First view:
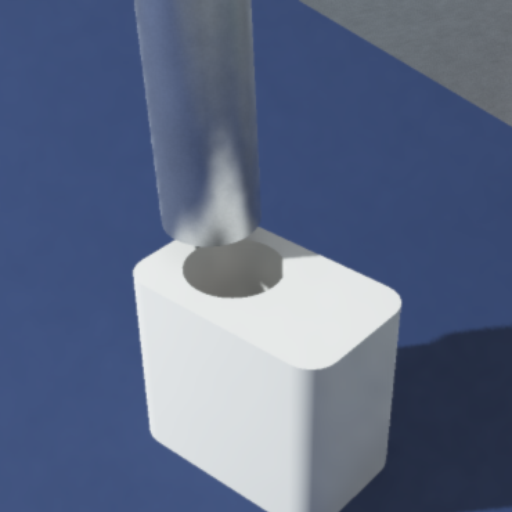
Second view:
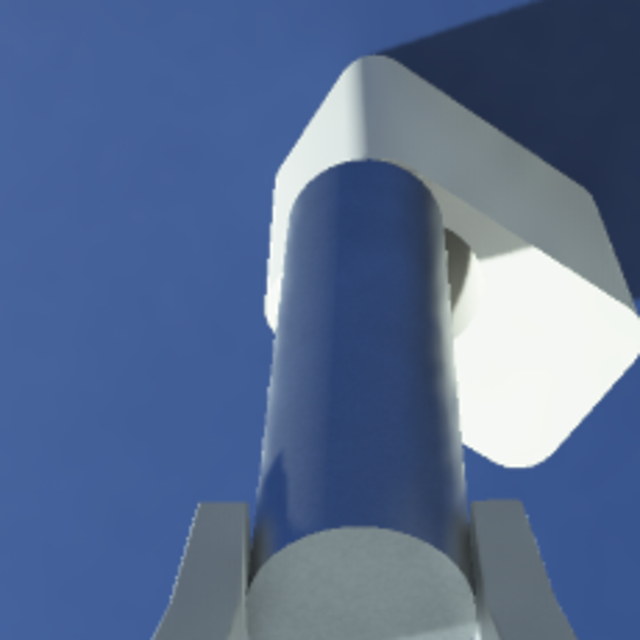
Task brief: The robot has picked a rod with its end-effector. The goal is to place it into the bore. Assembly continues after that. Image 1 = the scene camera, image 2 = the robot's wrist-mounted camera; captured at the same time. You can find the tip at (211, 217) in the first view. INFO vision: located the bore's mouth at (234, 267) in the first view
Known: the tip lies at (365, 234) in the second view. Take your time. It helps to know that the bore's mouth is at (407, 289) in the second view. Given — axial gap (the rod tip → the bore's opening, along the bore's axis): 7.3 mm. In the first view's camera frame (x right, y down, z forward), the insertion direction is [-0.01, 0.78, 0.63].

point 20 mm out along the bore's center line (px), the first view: (232, 211)
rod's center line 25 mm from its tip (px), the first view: (205, 147)
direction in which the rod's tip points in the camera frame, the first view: [0.02, 0.76, 0.65]
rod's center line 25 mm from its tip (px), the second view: (364, 295)
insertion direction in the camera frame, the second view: [0.00, -0.60, 0.80]
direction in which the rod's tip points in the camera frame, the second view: [0.03, -0.63, 0.78]
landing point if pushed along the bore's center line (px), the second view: (364, 219)
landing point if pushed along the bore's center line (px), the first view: (212, 237)
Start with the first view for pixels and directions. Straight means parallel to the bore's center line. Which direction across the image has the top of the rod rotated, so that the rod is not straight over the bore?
Left
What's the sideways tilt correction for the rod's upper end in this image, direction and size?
Right, 2°
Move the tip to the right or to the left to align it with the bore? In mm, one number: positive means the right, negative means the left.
6.2
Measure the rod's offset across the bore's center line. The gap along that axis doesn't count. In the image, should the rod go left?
No
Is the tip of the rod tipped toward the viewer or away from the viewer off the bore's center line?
away
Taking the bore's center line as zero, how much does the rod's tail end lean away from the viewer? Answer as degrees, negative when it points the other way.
-2
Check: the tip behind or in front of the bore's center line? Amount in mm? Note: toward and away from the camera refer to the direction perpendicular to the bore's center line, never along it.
16.9 mm behind
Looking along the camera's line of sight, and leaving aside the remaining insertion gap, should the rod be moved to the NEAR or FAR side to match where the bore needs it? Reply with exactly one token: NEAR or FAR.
NEAR
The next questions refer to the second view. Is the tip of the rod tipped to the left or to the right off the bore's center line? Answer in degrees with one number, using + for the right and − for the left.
2
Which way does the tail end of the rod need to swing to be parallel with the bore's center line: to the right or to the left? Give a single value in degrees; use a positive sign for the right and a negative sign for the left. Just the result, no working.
2
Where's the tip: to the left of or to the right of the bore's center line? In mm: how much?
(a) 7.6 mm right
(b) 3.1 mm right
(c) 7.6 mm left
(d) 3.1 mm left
c
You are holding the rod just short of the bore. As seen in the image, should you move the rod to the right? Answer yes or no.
Yes
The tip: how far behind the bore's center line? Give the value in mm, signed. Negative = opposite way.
-16.3
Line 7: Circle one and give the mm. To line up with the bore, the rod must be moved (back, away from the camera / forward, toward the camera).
Back, away from the camera, 16.3 mm
